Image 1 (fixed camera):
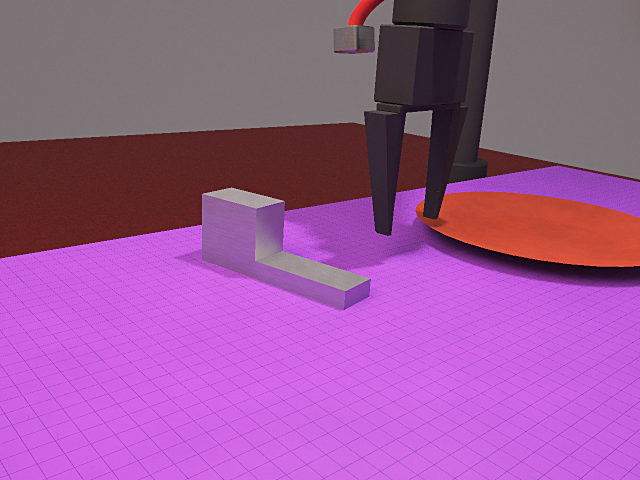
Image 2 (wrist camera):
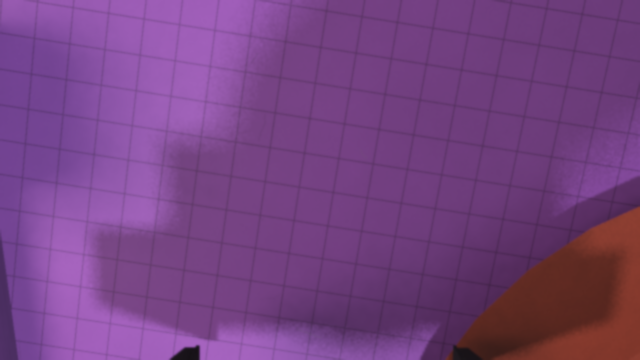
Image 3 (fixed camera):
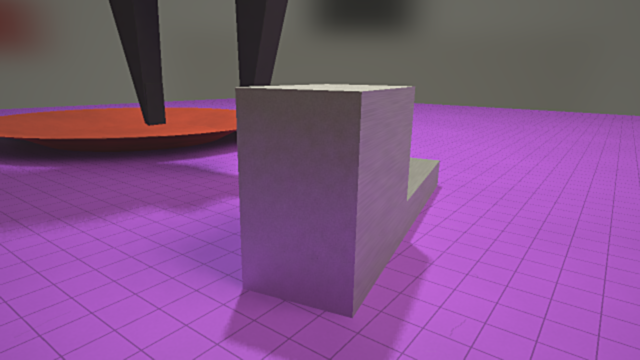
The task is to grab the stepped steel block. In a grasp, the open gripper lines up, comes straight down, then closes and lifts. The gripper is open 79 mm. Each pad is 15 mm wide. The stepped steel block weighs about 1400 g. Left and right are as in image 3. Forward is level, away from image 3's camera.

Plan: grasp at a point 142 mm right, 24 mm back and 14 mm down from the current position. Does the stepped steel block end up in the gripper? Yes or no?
No
